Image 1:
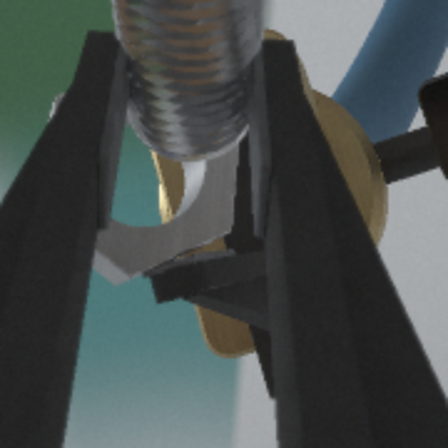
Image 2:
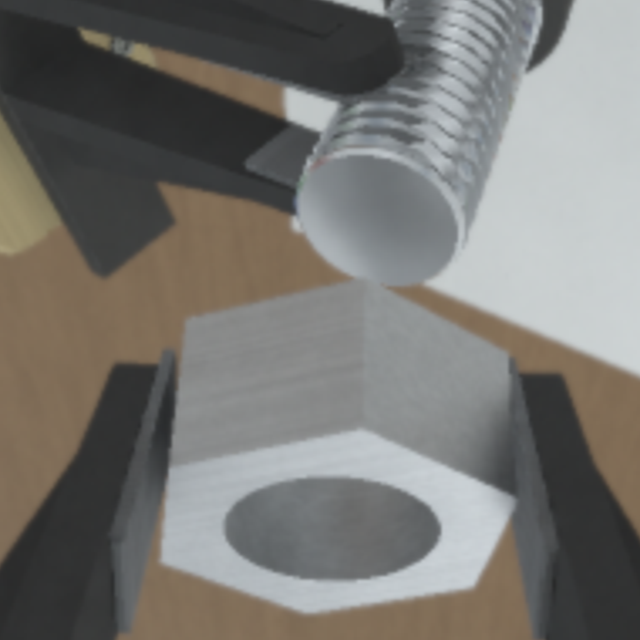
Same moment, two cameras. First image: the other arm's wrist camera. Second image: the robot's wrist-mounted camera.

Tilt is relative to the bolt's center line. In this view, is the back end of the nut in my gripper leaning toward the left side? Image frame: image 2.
No
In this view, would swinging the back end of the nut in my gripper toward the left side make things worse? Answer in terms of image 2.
No
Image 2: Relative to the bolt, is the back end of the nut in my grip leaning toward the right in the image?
Yes
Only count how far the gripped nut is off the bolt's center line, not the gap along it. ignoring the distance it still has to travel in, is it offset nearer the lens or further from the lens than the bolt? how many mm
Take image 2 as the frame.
further from the lens, 8 mm
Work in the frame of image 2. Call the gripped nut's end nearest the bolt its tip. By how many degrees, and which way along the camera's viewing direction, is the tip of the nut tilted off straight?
4° toward the camera
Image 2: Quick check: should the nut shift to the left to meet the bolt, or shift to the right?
It should shift to the left.
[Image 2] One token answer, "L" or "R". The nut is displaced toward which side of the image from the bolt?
R
